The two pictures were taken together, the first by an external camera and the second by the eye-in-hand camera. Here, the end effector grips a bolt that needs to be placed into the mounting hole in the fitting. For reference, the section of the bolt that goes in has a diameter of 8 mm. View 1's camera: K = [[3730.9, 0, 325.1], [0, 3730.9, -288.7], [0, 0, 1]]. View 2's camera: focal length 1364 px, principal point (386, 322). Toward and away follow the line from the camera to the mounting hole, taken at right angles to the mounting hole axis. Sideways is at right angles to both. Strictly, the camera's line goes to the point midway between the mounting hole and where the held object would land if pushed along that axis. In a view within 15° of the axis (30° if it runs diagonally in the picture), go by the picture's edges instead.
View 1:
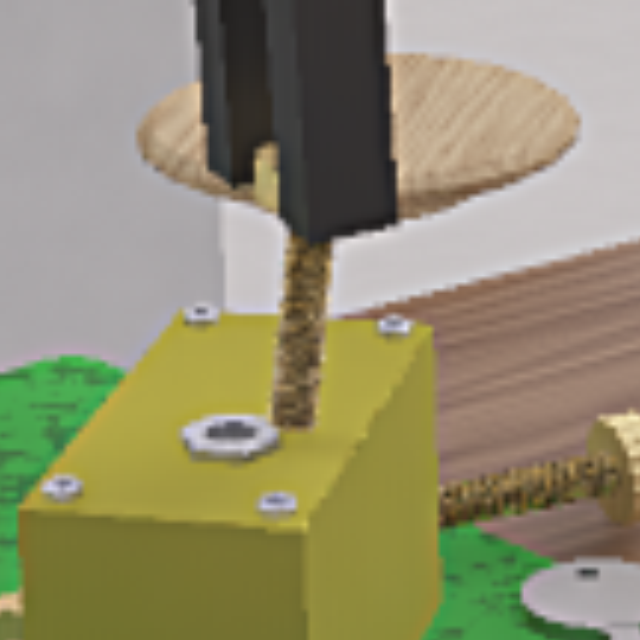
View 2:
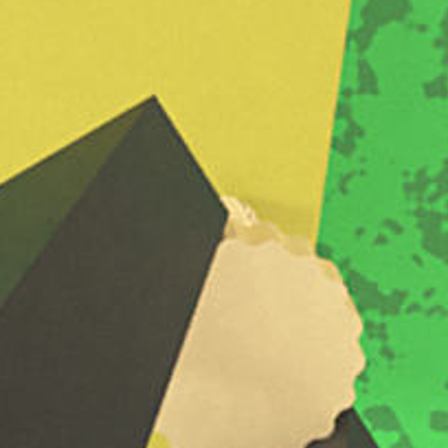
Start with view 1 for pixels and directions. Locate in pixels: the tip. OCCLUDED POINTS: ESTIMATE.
(292, 424)
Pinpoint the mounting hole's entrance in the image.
(230, 432)
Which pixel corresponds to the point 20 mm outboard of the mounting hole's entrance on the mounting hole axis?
(225, 310)
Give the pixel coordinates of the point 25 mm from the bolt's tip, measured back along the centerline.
(307, 270)
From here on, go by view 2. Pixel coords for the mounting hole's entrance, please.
(136, 242)
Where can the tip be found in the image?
(222, 230)
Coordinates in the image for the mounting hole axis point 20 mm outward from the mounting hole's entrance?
(106, 306)
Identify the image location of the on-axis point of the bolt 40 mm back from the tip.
(242, 345)
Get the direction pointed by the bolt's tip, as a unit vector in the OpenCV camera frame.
[-0.15, -0.30, 0.94]
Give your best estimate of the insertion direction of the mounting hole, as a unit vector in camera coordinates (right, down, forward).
[-0.03, -0.36, 0.93]
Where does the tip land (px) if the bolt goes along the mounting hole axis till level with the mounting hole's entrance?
(222, 228)
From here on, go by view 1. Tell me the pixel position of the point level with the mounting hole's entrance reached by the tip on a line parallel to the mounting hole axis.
(292, 428)
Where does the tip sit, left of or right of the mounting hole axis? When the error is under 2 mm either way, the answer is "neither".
Right
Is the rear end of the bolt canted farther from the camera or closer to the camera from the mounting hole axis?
Farther
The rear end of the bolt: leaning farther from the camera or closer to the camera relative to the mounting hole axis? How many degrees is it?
Farther, 3 deg
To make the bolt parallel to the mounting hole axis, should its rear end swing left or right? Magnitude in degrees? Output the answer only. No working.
Left, 8 deg
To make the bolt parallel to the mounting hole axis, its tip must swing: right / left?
Right
